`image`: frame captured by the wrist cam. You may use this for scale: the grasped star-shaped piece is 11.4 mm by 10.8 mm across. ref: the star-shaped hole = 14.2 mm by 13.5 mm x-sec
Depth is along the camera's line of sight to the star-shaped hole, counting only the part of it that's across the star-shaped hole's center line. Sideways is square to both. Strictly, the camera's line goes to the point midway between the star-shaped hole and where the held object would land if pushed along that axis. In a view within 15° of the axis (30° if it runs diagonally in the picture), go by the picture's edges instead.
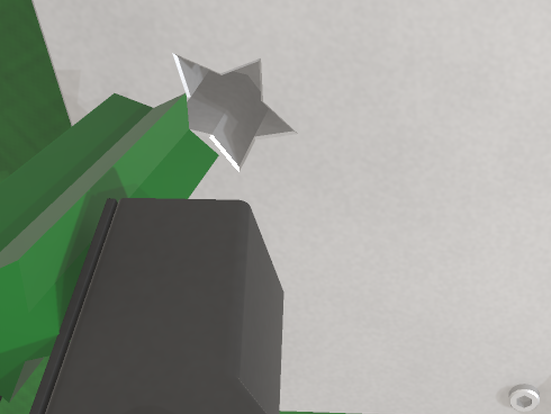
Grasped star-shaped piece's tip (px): (160, 138)
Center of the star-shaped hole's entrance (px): (227, 110)
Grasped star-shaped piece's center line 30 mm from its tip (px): (44, 261)
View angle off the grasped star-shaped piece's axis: 24.8 degrees
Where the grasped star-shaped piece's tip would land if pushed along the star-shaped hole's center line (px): (188, 98)
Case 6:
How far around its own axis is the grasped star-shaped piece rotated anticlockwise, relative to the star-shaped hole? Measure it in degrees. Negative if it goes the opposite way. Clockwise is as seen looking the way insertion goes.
2.1
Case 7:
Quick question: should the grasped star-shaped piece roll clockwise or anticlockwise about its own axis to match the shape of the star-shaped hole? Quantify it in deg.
Clockwise, 2.1 degrees
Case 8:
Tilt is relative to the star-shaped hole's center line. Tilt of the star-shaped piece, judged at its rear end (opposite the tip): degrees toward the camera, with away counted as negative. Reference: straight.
11.0°
